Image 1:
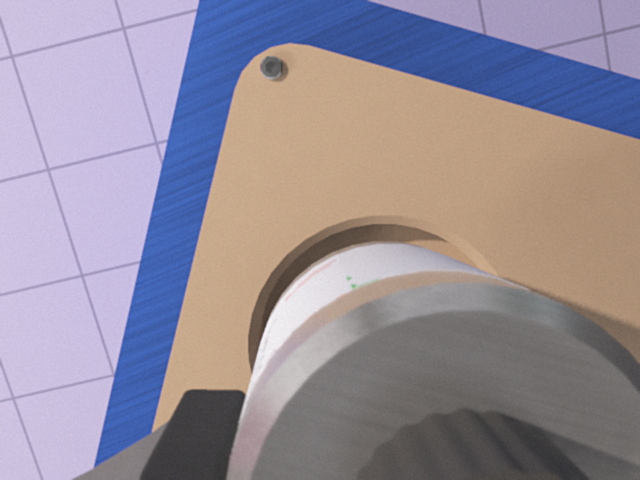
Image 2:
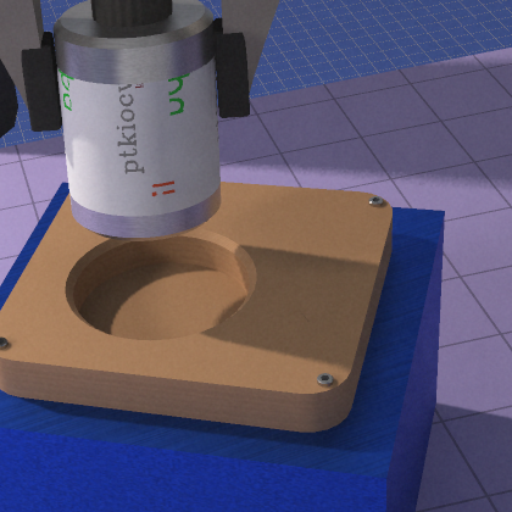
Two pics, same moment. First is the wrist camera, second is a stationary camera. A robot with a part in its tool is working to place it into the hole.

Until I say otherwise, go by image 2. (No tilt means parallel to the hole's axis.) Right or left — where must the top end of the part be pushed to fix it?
It must be pushed to the left.

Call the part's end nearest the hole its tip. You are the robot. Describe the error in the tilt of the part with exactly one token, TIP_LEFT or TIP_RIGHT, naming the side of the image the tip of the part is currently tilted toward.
TIP_LEFT
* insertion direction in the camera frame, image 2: [0.11, 0.78, 0.61]

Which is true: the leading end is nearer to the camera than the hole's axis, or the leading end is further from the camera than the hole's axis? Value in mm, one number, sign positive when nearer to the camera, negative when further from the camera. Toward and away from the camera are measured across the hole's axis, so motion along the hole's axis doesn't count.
-5
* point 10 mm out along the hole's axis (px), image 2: [157, 250]

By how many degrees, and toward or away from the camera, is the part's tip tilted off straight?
7 degrees, toward the camera.

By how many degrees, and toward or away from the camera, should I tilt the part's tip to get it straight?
7 degrees, away from the camera.
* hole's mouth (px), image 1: [382, 347]
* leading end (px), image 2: [146, 210]
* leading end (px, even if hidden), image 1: [382, 361]
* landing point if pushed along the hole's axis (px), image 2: [153, 270]

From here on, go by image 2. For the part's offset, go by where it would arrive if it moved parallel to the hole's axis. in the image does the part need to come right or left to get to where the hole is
right

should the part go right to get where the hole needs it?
yes
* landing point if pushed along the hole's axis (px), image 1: [372, 323]
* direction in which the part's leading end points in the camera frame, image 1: [-0.03, -0.07, 1.00]
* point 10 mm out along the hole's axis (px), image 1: [387, 367]
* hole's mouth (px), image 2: [160, 280]
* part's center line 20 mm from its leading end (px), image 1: [401, 398]
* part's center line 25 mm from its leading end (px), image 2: [140, 124]
